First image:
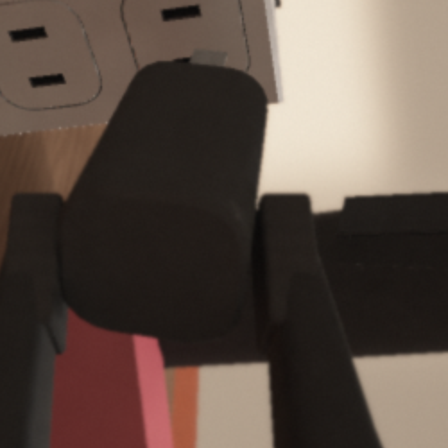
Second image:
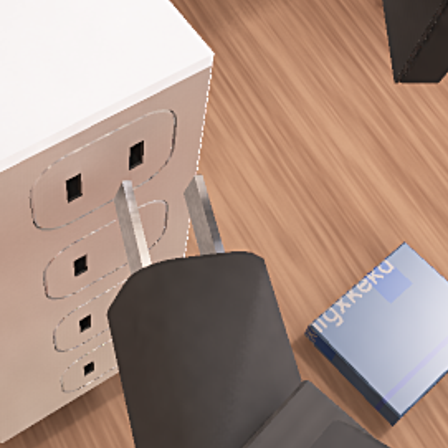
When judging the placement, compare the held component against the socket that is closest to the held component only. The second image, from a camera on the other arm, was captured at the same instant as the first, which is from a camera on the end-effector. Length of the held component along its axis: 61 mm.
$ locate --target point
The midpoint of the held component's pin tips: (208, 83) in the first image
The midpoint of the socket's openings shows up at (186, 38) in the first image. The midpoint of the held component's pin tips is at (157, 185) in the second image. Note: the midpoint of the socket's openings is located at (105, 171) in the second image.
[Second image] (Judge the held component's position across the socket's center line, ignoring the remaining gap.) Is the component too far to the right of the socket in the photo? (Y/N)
Y
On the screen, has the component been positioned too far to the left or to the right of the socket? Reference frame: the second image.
It has been positioned too far to the right.
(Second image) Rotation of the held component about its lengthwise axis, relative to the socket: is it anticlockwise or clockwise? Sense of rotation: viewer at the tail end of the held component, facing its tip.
Clockwise
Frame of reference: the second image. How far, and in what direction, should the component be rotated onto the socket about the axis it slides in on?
12 degrees counterclockwise
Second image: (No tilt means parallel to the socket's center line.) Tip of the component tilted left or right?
Right
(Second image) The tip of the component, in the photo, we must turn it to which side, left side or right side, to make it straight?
left
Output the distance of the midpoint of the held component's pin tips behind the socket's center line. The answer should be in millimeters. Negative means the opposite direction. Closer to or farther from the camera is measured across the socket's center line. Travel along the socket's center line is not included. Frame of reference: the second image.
-2
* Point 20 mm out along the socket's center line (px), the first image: (183, 107)
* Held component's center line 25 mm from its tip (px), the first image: (190, 141)
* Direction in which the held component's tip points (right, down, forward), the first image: [0.18, -0.44, 0.88]
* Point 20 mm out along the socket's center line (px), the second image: (168, 260)
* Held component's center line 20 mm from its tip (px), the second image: (186, 296)
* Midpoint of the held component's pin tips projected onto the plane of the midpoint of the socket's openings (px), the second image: (129, 147)
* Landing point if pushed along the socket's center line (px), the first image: (209, 54)
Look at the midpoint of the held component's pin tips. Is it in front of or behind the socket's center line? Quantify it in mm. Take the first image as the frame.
4 mm behind
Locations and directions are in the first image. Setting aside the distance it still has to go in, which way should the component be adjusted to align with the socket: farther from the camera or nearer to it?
Nearer
